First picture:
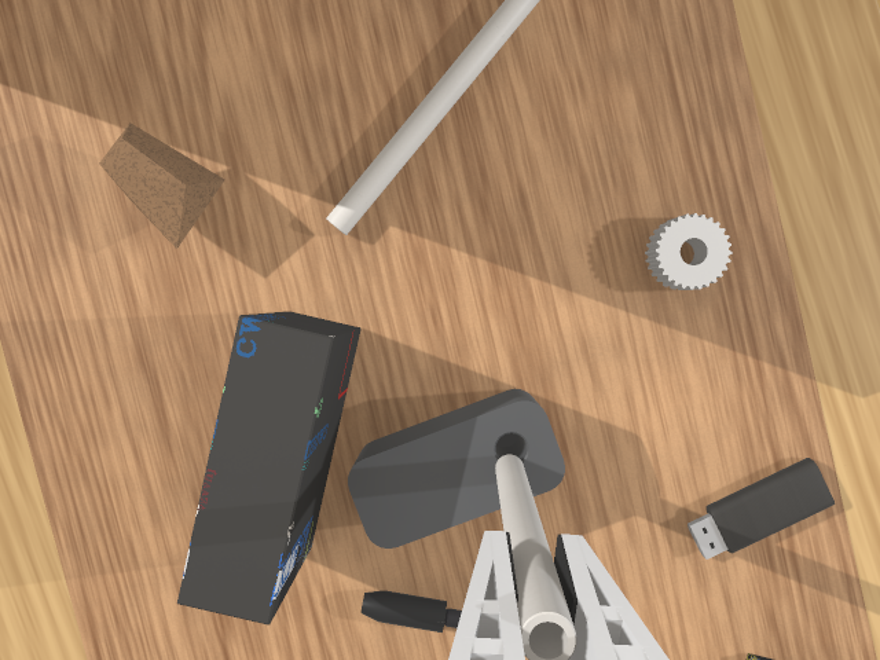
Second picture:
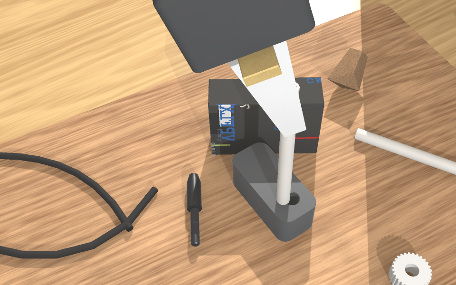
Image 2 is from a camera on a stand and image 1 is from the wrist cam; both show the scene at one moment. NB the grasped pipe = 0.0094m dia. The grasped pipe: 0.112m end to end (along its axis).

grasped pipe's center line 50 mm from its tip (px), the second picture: (286, 155)
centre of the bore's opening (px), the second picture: (291, 198)
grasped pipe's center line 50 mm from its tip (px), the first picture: (520, 517)
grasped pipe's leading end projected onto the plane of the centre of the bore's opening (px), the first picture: (509, 468)

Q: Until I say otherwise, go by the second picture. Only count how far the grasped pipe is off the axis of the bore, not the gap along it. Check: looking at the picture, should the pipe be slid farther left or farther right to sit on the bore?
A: Farther right

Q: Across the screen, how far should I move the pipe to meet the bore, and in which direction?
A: 6.1 mm to the right
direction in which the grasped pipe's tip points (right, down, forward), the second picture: [0.03, 0.64, 0.77]
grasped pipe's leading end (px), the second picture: (283, 199)
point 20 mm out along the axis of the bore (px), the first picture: (517, 464)
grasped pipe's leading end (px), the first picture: (509, 468)
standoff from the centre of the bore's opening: 0.3 mm

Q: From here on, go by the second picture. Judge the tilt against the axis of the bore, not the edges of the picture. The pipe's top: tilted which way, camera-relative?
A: Away from the camera.

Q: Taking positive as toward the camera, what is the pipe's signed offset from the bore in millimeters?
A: +1.7 mm

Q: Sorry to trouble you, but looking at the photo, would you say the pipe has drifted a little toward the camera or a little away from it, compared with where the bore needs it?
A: toward
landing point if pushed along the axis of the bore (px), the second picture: (283, 199)
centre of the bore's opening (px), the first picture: (511, 449)

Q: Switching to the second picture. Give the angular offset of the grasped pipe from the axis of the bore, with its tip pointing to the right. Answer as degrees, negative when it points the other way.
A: +1

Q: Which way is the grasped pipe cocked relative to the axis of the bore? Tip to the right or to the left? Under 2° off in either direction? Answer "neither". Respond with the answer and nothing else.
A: neither

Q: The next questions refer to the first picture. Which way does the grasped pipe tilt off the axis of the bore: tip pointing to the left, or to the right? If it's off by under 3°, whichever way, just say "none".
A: none

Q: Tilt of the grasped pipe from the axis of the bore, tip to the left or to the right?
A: right

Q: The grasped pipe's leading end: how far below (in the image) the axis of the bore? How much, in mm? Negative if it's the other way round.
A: +6.3

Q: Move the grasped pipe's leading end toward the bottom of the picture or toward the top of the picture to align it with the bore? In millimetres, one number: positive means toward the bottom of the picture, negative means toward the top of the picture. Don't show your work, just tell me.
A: -6.3
